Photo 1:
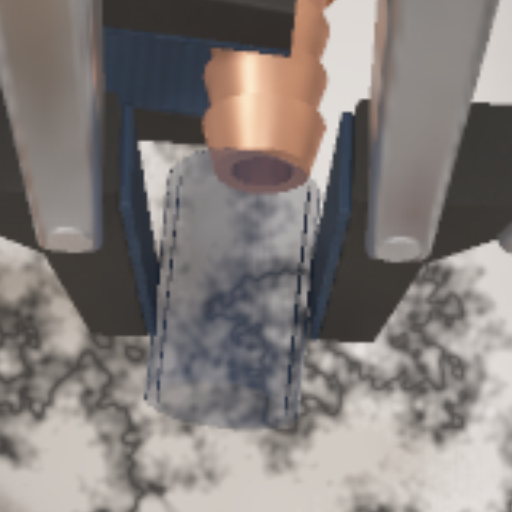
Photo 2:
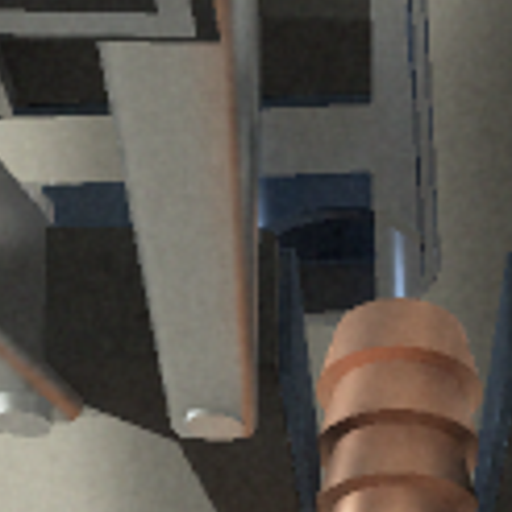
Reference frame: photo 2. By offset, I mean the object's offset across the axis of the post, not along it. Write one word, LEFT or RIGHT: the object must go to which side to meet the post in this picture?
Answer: RIGHT
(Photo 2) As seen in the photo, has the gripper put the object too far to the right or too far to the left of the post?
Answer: It has put it too far to the left.
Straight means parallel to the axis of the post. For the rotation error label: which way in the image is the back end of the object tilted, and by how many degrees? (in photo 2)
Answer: Left, 4°
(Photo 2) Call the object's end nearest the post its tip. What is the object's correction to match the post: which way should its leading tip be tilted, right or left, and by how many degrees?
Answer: Left, 4 degrees
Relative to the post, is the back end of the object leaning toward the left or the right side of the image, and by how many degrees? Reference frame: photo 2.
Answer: Toward the left side, 4 degrees
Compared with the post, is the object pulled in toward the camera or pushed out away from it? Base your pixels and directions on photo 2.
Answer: Pulled in
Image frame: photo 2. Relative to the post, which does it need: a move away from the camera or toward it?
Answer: away
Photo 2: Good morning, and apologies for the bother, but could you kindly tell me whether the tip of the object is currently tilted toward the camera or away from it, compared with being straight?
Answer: Away
